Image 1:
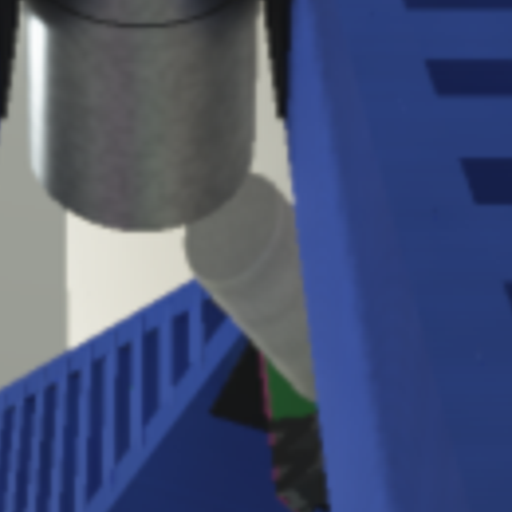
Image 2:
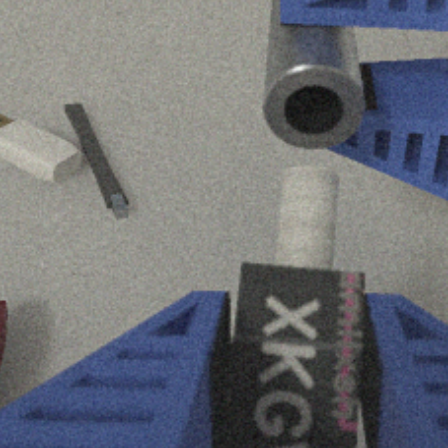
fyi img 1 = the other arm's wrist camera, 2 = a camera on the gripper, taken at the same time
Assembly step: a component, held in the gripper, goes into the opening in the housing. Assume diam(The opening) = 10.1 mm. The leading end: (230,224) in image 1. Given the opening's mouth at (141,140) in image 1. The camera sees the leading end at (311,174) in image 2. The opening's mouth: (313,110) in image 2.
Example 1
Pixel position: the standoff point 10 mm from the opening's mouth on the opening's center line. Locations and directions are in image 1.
(141,243)

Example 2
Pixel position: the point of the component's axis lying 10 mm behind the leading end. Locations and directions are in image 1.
(294,297)

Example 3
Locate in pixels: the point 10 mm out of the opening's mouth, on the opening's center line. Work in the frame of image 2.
(314,146)

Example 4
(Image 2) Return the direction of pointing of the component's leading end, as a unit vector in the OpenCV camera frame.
[0.10, -0.94, 0.31]

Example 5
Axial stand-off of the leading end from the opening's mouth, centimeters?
0.84 cm

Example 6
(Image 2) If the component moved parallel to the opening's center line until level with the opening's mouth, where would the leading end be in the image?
(311,143)

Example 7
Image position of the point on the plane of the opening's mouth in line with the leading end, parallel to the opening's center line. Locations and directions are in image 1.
(232,137)

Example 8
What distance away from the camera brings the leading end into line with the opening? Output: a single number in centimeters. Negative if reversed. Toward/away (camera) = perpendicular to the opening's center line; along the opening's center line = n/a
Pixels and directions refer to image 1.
-0.06

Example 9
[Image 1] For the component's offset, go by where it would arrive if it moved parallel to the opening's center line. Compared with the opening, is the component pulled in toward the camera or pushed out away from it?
Pushed out

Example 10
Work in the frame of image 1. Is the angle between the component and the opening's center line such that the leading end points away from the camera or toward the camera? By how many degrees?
Toward, 7 degrees

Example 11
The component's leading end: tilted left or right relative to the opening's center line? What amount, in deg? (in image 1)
Left, 33 degrees

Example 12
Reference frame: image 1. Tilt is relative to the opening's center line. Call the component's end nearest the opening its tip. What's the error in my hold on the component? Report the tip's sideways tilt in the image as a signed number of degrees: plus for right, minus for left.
-33°

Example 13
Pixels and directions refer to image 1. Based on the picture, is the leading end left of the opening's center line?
No

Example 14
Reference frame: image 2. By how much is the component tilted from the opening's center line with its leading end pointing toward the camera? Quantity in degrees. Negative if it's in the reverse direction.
33

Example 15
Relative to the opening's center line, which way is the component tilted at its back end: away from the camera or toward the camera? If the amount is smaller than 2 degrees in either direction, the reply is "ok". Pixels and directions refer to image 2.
Away
